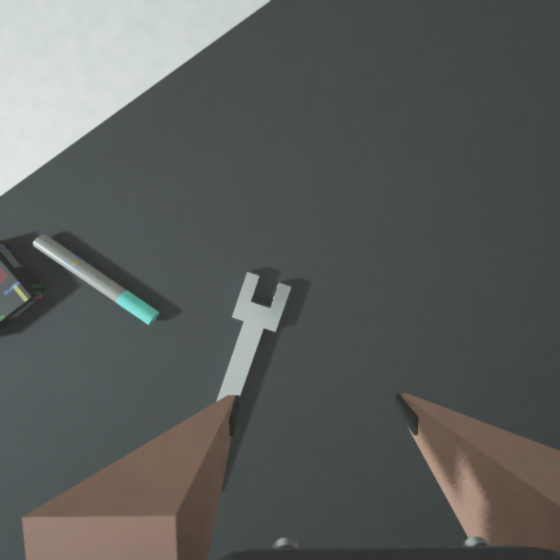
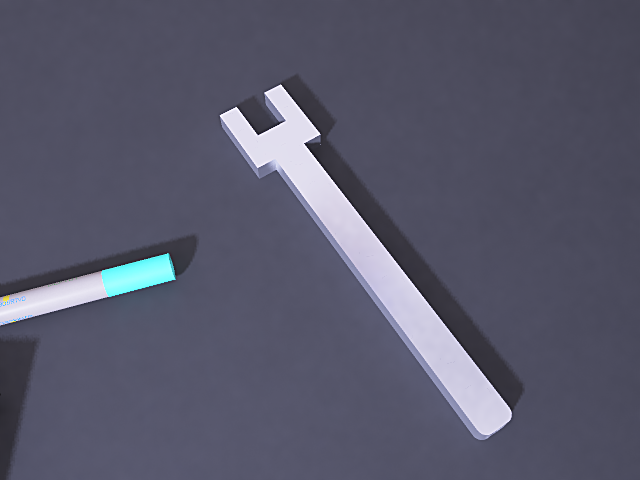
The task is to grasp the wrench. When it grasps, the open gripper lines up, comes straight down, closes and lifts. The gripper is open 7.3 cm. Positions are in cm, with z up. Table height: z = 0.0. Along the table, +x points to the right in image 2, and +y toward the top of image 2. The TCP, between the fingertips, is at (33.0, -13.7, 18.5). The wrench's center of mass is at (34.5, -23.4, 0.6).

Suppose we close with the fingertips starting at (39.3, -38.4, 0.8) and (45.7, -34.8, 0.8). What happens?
The fingers miss it, and close on air.
